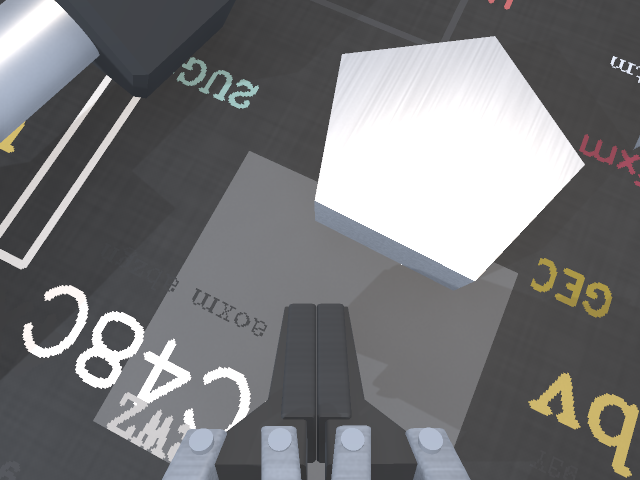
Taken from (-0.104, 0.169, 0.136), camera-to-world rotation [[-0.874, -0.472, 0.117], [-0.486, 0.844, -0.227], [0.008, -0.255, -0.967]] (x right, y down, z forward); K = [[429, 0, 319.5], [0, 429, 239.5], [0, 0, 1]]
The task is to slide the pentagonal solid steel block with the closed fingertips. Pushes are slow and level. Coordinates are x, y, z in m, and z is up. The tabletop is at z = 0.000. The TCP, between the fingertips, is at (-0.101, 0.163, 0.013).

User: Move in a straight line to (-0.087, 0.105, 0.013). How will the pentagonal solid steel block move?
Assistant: It slides, and turns clockwise by about 25° (seen from above).

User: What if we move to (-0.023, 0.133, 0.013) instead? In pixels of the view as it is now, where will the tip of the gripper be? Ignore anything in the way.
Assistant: (148, 122)
